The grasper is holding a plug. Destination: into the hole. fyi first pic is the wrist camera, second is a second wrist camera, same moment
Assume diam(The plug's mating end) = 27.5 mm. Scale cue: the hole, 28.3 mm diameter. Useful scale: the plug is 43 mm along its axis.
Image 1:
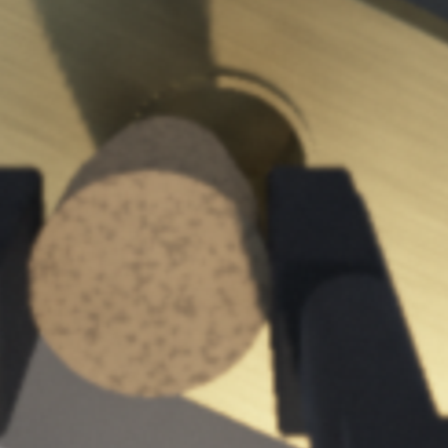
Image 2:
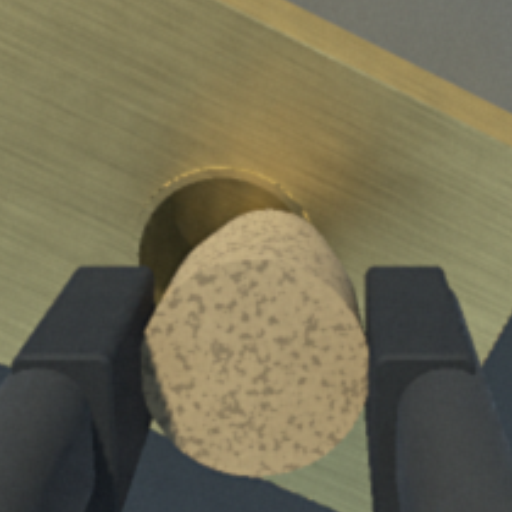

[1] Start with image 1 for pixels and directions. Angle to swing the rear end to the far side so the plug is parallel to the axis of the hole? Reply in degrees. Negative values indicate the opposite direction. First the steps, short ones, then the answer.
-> Tip at (166, 183)
30 mm back along its center line: (155, 251)
If it were straight, that would be at (155, 247)
The difference has a component of 4.0 px to the far side
At about 7.26 px/mm, that's 4.0 / 7.26 = 0.6 mm
Its rear end leans asin(0.6 / 30) = 1° that way, so its tip points to the near side
Final answer: -1
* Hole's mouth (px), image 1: (217, 174)
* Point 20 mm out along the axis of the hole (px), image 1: (216, 212)
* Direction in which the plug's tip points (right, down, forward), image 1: [0.00, -0.30, 0.95]
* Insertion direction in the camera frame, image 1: [0.00, -0.28, 0.96]
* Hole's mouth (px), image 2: (223, 261)
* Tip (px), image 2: (269, 274)
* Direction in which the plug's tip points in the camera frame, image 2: [0.00, -0.30, 0.95]
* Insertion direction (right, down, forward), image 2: [0.00, -0.32, 0.95]
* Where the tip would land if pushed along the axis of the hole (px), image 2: (271, 262)
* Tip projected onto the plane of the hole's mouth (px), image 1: (167, 173)
